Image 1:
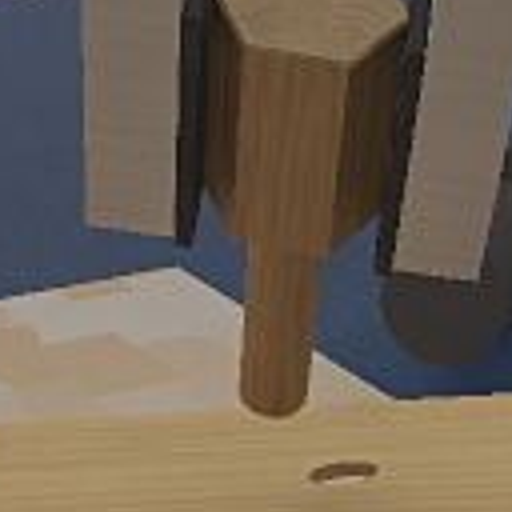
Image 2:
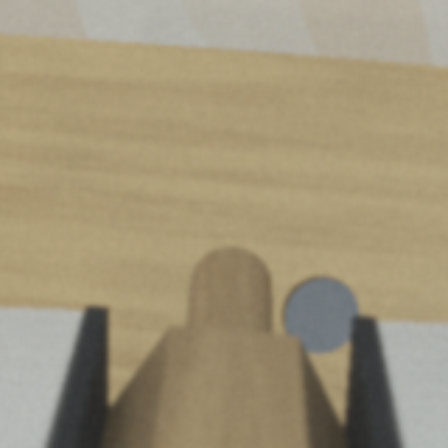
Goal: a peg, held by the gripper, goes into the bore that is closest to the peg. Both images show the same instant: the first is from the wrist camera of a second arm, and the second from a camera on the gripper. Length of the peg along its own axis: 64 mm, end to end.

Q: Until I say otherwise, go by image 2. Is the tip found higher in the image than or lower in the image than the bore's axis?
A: higher
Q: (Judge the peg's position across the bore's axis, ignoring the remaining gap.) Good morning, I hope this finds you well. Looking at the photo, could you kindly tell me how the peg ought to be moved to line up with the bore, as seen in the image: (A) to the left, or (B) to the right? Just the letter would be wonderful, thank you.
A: B
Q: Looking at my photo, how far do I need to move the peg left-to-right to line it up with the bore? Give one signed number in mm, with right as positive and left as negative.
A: +8.5 mm
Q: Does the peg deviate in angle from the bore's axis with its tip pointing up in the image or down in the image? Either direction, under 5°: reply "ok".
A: up
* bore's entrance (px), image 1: [343, 472]
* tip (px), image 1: [273, 391]
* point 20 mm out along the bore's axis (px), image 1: [327, 331]
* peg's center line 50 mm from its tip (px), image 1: [300, 100]
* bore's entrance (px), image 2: [320, 314]
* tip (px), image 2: [230, 284]
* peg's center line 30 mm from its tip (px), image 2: [226, 400]
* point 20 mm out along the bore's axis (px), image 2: [289, 288]
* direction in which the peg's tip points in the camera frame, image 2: [0.02, -0.35, 0.94]
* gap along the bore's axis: 12.0 mm
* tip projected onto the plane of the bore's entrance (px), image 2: [253, 300]
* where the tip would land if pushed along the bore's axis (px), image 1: [283, 474]
